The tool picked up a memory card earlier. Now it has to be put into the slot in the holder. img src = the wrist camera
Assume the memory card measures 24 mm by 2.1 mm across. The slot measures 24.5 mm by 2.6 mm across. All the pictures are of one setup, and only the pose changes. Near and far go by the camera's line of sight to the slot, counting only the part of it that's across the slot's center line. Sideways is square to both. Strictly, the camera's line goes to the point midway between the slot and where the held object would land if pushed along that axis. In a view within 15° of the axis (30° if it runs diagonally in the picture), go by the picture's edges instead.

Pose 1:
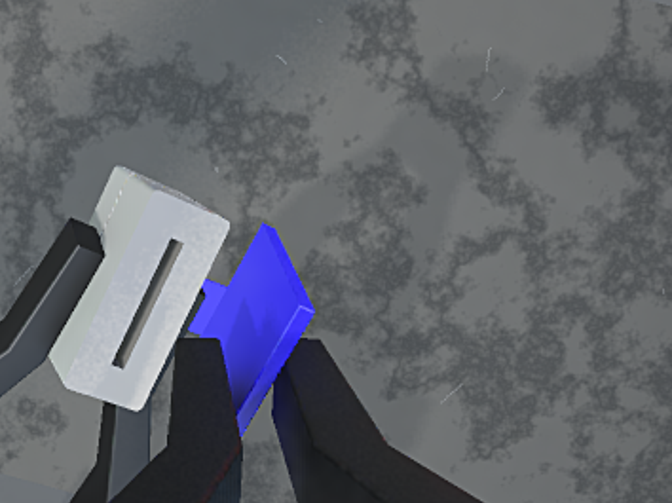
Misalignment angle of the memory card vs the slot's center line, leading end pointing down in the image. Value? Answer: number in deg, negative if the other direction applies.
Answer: -3

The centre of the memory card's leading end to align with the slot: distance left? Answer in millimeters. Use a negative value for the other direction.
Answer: 8

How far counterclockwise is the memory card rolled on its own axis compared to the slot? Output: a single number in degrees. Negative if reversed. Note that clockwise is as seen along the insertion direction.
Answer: 1

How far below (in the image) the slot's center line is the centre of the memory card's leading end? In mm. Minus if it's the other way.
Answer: -7

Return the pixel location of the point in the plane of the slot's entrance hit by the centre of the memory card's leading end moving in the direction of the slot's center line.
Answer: [191, 261]

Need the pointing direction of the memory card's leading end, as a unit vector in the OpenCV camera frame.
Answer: [0.03, -0.35, 0.94]

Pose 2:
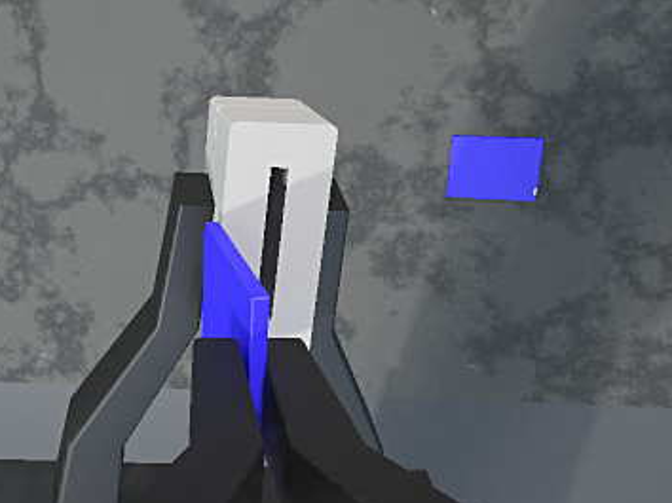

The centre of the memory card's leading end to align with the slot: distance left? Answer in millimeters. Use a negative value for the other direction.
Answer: -12

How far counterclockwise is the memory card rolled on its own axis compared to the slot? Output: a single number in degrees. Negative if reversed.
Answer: 3

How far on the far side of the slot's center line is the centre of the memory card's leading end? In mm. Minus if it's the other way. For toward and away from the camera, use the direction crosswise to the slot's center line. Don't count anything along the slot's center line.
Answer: 3

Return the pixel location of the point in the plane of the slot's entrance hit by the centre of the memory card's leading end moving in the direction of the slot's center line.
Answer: [209, 295]

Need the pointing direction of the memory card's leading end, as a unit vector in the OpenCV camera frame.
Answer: [-0.07, -0.33, 0.94]

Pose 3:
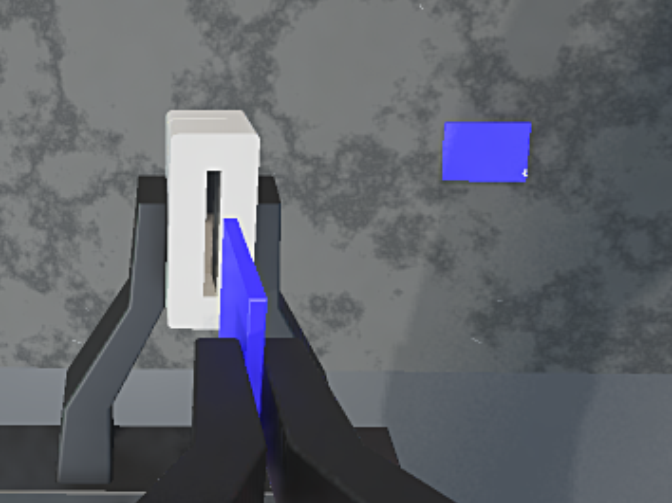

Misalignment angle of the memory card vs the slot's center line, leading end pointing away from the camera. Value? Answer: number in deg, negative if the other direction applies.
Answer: 0

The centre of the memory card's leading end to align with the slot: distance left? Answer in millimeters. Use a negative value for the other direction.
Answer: 0

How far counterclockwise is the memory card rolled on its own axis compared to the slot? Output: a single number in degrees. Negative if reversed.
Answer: 0

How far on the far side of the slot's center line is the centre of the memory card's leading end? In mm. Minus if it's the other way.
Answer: 0

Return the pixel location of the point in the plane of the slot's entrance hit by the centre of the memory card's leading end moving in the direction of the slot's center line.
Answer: [212, 235]

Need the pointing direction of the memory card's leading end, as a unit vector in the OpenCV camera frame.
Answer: [0.03, -0.35, 0.94]

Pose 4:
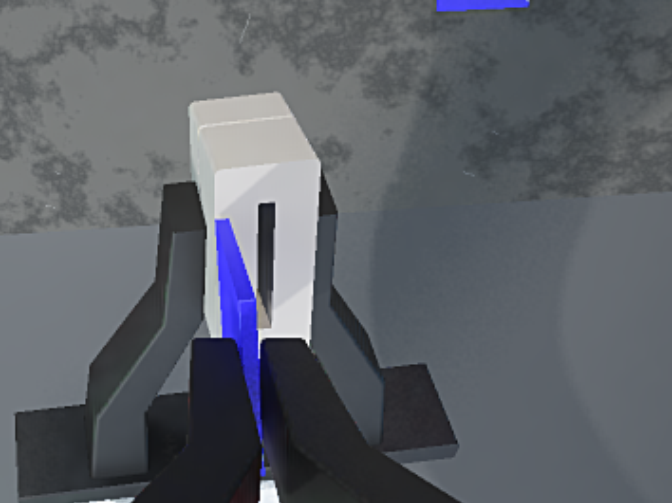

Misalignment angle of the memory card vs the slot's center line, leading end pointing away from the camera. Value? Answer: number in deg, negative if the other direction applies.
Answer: 16

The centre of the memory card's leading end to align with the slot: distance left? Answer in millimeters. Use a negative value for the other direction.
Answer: -7

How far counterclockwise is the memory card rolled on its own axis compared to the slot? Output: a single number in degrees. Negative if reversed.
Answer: 1

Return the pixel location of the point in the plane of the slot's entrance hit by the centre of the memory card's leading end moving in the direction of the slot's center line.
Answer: [221, 278]

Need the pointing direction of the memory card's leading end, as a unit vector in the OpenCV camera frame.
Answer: [0.03, -0.35, 0.94]

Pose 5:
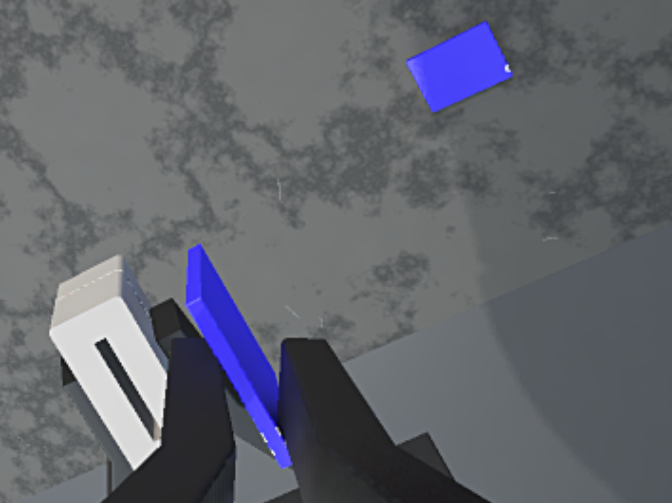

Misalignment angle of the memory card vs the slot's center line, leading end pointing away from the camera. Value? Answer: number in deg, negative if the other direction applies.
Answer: 8

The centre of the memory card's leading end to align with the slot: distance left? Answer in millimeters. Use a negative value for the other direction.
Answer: 19

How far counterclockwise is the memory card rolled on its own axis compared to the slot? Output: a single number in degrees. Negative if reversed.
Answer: 2

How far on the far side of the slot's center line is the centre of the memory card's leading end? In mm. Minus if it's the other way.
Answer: -26

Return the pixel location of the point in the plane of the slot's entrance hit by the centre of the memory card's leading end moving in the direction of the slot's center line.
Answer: [217, 255]

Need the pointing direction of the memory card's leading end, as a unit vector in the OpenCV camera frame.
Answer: [0.10, -0.23, 0.97]

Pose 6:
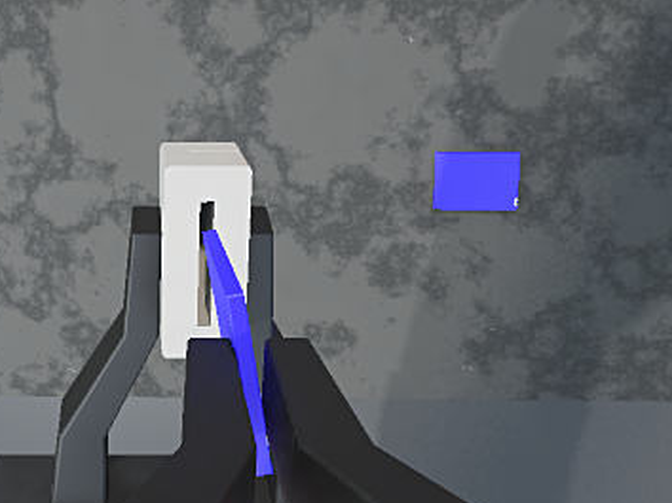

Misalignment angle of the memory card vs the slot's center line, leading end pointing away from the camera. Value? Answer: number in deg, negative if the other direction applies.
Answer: 2

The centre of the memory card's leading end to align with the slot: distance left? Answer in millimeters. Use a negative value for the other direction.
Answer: 1

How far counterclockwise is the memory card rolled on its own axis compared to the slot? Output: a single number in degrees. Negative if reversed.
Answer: 11

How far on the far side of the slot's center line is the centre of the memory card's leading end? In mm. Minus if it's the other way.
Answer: -3

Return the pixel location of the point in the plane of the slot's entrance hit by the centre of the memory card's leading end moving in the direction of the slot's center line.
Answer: [206, 250]

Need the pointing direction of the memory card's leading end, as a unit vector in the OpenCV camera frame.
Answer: [0.01, -0.28, 0.96]

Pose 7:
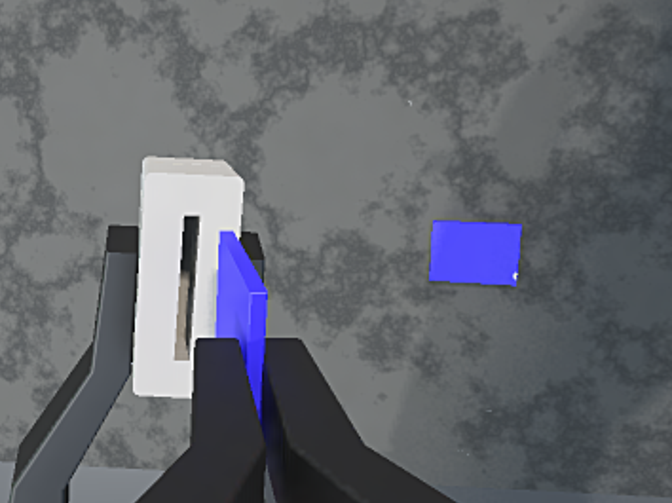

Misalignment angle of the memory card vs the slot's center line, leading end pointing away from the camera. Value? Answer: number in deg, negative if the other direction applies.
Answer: -2

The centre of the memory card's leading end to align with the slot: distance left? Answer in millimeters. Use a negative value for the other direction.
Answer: 5

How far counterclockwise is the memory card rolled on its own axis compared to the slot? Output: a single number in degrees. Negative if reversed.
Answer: 3

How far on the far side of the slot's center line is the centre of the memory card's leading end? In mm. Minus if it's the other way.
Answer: 2

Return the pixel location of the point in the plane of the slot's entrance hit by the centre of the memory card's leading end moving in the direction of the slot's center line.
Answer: [218, 292]

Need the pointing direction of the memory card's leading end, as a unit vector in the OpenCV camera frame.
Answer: [0.01, -0.27, 0.96]

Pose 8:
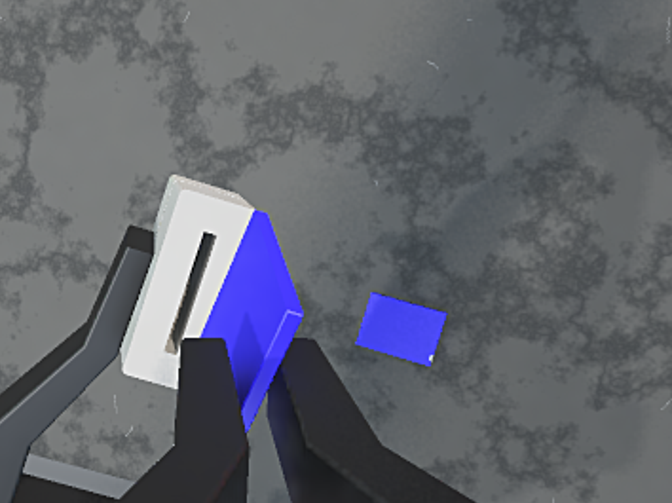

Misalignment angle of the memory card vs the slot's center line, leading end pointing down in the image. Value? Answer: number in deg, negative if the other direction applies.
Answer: -13

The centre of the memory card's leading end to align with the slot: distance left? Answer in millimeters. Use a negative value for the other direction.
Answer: 3

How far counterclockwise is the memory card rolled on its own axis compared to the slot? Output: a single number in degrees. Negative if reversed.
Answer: -1

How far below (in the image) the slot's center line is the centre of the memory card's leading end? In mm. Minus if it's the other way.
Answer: -10

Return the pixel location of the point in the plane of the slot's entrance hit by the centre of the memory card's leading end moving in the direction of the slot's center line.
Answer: [206, 242]

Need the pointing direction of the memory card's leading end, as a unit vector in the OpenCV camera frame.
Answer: [0.03, -0.43, 0.90]
